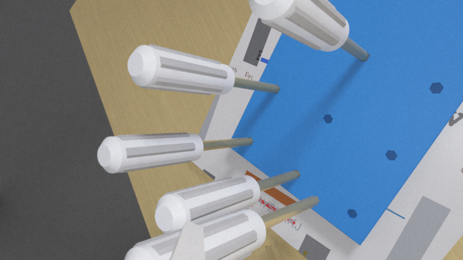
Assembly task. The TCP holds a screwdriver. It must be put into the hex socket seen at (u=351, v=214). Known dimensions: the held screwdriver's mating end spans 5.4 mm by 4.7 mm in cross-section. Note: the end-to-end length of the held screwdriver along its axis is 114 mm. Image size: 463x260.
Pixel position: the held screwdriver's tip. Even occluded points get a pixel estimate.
[314, 200]
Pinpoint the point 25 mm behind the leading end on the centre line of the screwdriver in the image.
[293, 209]
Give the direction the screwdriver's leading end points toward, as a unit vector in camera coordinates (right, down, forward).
[0.59, 0.00, 0.80]
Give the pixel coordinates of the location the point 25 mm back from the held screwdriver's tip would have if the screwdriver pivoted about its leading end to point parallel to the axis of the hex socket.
[295, 211]
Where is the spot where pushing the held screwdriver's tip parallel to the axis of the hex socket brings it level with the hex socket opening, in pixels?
[326, 193]
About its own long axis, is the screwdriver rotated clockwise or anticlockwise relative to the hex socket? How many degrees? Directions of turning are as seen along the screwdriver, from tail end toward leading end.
0.0°
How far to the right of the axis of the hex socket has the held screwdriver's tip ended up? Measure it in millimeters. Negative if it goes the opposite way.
-13.8
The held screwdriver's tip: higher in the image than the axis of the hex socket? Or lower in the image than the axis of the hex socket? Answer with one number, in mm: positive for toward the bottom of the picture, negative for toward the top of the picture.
-9.5
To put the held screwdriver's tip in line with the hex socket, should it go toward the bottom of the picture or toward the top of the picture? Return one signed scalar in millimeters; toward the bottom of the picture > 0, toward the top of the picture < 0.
9.5
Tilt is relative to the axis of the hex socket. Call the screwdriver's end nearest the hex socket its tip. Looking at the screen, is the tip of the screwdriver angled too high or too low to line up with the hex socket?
Too low
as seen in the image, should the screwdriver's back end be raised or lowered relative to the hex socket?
it should be lowered.
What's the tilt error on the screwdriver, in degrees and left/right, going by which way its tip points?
1.7° right
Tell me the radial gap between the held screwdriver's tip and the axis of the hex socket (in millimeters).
16.8
